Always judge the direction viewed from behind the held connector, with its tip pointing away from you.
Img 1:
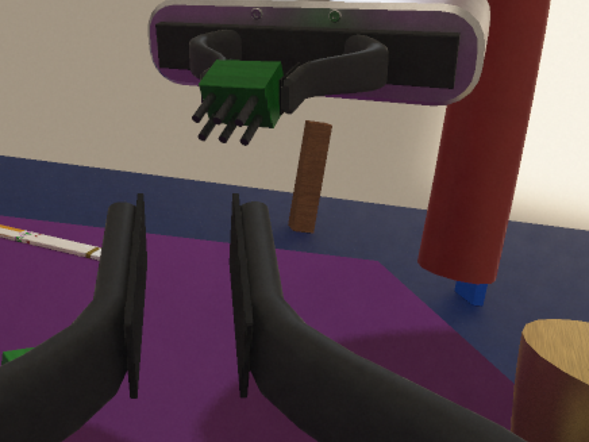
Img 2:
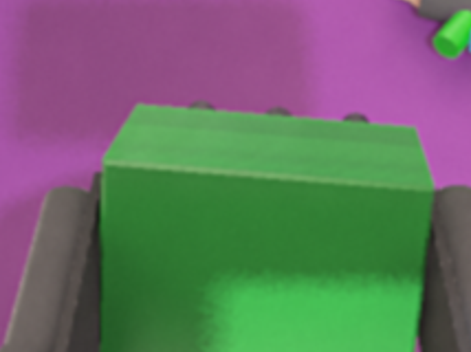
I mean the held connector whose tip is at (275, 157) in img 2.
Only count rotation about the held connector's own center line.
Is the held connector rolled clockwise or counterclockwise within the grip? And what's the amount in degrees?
Clockwise, 4 degrees

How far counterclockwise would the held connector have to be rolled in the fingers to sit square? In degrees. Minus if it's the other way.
4
